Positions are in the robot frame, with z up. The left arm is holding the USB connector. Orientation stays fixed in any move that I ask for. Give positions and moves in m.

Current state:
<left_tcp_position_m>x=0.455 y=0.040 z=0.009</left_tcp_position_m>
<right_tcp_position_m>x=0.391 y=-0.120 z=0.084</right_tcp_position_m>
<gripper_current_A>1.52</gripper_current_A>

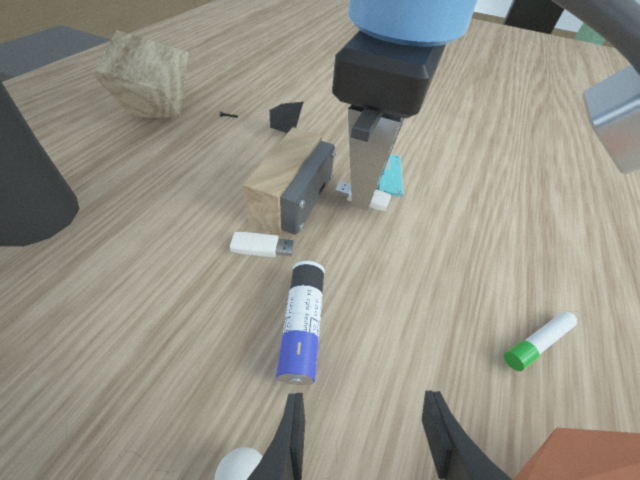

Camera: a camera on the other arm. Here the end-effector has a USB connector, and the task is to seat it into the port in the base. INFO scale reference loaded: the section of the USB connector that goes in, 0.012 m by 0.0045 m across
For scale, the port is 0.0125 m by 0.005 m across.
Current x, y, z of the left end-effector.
x=0.455 y=0.040 z=0.009
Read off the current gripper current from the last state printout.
1.52 A
